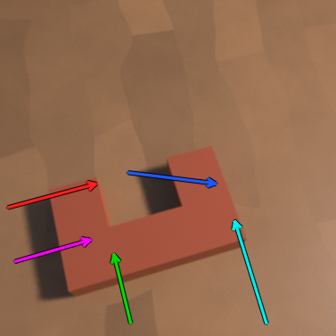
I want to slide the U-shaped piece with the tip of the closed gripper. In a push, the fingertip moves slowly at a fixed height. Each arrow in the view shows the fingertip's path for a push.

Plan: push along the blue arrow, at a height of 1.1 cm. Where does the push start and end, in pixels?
From (128, 172) to (215, 183)

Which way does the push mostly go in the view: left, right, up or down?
right

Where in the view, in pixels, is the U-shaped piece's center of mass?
(148, 225)

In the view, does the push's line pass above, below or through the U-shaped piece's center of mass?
Above it

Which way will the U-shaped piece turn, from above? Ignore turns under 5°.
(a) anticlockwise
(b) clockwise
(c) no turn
b
